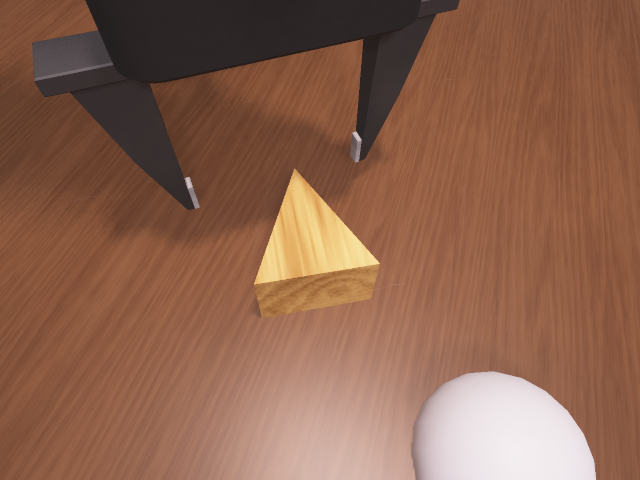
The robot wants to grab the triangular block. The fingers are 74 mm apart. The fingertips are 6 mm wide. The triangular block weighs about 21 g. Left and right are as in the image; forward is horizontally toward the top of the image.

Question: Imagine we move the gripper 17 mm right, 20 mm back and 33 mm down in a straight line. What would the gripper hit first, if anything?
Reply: The table
